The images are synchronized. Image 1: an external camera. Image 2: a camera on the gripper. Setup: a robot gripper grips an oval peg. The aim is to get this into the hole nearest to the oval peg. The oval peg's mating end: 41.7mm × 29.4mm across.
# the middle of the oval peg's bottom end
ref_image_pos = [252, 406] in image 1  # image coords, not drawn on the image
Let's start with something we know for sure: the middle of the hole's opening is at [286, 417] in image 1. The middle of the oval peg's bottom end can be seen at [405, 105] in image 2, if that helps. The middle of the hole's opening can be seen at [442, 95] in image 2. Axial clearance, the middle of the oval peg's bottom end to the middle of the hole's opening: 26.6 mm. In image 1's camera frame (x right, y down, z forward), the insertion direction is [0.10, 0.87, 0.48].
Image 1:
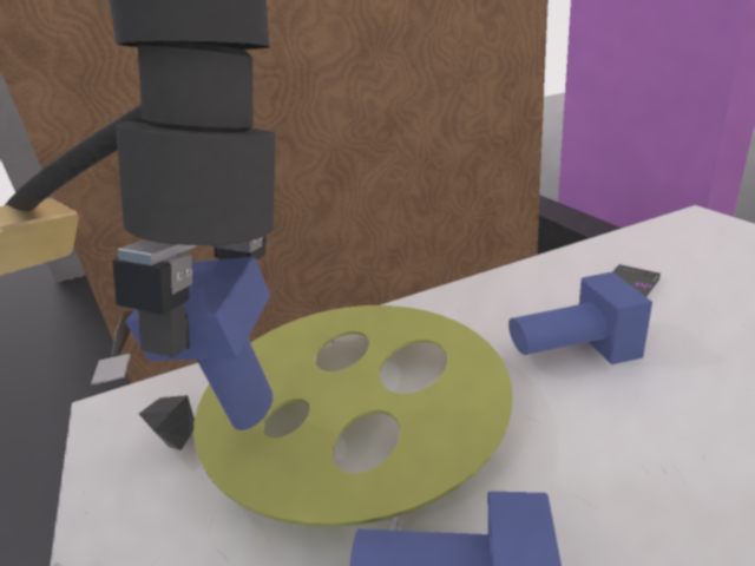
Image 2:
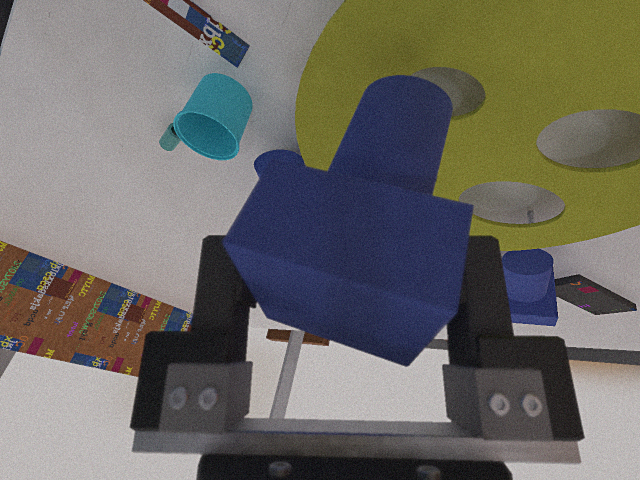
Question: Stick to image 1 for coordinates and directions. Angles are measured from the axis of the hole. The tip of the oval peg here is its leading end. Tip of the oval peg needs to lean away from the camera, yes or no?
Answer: No
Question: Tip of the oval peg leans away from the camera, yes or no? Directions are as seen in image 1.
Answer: Yes
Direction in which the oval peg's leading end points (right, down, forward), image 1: [0.20, 0.80, 0.56]
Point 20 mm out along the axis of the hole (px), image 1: [281, 396]
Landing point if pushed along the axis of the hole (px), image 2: [411, 68]
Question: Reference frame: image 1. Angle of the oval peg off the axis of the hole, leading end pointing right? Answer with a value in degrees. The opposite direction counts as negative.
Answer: 7
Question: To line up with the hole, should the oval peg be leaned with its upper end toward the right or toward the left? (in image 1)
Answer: Its upper end should be leaned toward the right.
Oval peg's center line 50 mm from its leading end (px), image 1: [226, 355]
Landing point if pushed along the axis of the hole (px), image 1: [260, 434]
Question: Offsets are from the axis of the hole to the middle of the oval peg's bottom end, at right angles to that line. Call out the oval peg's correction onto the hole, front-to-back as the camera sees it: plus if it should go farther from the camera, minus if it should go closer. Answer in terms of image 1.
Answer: +9.0 mm
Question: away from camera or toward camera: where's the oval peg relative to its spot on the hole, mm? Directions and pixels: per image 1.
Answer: toward camera, 9.0 mm
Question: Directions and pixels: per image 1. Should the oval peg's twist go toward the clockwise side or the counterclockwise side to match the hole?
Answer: clockwise
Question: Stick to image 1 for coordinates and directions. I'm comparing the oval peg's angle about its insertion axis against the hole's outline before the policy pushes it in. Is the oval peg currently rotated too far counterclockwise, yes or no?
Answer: Yes.
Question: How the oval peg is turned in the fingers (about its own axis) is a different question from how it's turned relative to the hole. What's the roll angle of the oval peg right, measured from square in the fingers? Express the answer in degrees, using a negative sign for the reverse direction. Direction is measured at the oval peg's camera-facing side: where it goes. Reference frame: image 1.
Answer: 1
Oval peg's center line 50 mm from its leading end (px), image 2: [378, 184]
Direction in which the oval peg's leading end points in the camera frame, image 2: [0.34, -0.81, 0.47]
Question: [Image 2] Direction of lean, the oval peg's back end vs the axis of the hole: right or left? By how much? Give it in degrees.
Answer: Left, 7 degrees
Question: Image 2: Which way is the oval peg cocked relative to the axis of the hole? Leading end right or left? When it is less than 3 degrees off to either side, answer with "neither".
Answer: Right
